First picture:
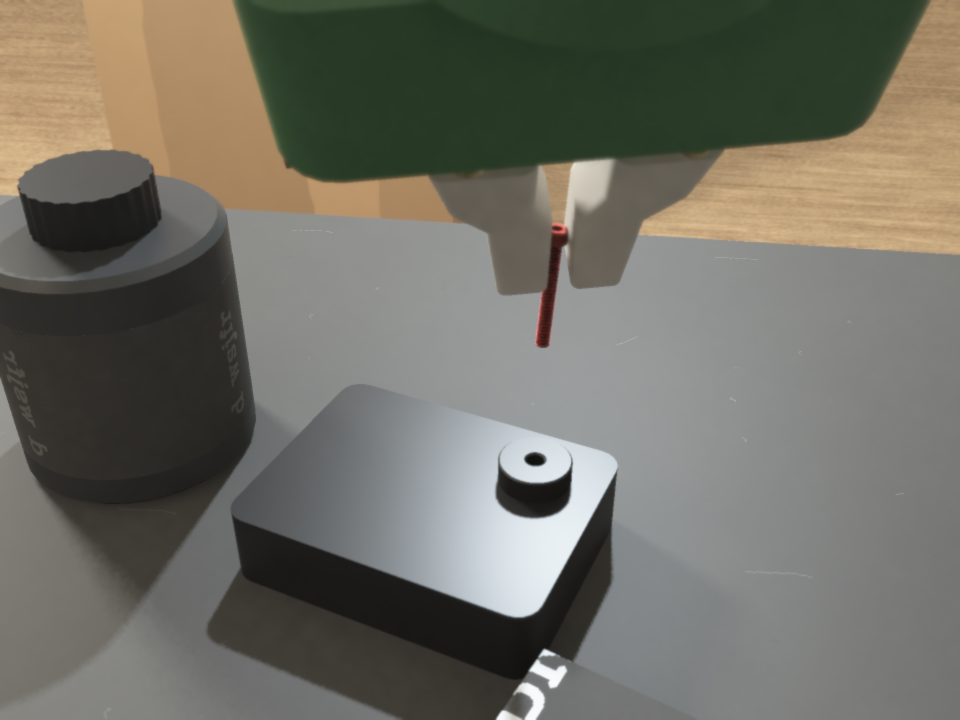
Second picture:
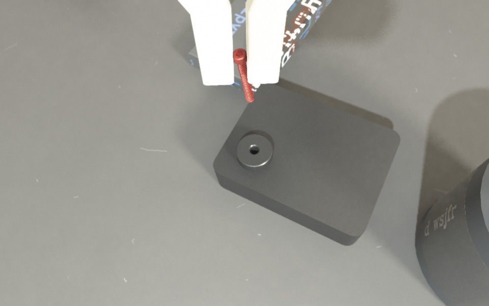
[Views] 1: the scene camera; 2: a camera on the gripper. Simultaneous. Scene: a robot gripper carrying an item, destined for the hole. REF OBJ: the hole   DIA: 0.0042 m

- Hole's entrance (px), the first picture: (535, 459)
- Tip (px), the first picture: (542, 344)
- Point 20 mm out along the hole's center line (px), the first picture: (538, 386)
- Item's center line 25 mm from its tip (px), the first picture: (556, 234)
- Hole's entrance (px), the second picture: (254, 149)
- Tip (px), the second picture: (250, 99)
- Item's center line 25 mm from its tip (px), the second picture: (239, 55)
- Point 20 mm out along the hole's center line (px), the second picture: (251, 127)
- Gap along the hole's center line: 33.8 mm
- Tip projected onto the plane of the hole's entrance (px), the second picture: (254, 140)
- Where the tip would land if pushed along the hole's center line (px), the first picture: (536, 472)

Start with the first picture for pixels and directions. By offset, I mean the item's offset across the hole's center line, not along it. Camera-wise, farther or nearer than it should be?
Nearer

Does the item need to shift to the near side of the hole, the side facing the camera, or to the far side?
far

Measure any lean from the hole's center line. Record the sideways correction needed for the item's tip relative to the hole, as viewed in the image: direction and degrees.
Right, 4°

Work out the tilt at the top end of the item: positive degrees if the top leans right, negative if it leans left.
+4°

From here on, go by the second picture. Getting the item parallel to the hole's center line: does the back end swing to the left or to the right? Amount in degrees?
Right, 4 degrees

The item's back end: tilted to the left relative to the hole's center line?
Yes
